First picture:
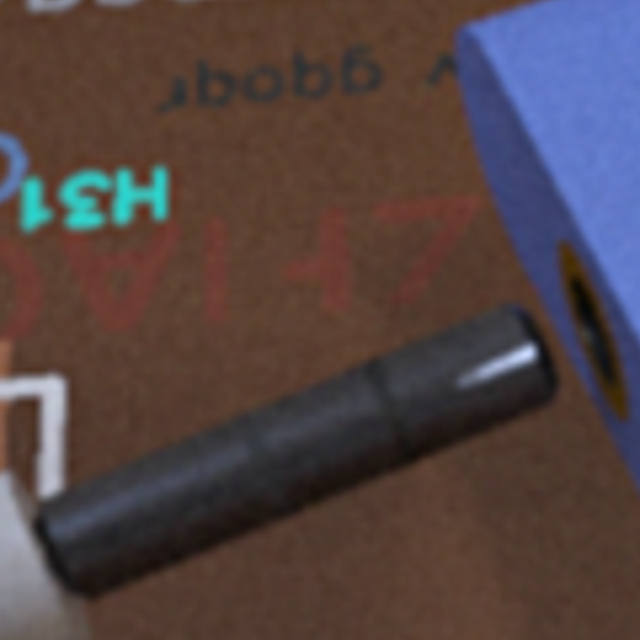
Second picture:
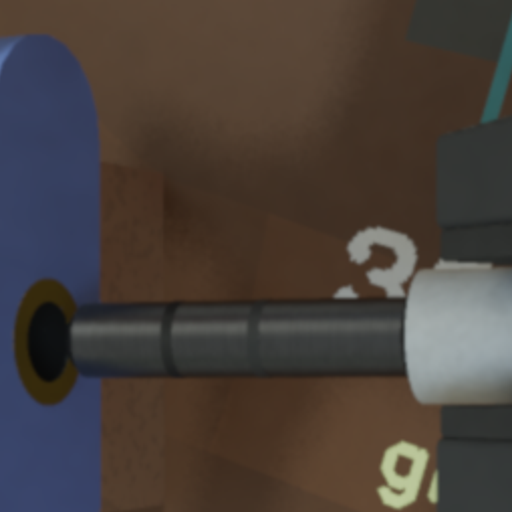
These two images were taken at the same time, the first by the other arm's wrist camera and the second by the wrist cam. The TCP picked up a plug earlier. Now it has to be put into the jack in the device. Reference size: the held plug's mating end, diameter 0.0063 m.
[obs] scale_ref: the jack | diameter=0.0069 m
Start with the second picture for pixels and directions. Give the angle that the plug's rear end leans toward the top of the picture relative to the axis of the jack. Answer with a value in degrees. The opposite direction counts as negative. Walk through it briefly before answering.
Tip at (77, 340)
30 mm back along its center line: (423, 336)
If it were straight, that would be at (410, 336)
The difference has a component of 0.9 px toward the bottom of the picture
At about 13.04 px/mm, that's 0.9 / 13.04 = 0.1 mm
Its rear end leans asin(0.1 / 30) = 0° that way
Answer: 0
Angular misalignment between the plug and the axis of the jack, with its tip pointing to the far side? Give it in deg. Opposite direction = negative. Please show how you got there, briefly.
If it were straight, the plug would be seen about 58° from end-on
It's seen about 64° from end-on
Its rear end leans 64 - 58 = 6° to the far side, so its tip points to the near side
Answer: -6
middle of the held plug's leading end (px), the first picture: (545, 347)
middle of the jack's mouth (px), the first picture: (593, 331)
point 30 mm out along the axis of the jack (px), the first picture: (86, 509)
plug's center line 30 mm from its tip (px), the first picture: (49, 557)
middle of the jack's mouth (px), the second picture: (49, 342)
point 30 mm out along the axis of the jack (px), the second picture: (375, 337)
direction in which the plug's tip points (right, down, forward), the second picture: [-0.91, 0.00, 0.42]
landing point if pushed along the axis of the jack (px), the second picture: (48, 341)
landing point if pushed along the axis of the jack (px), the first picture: (594, 330)
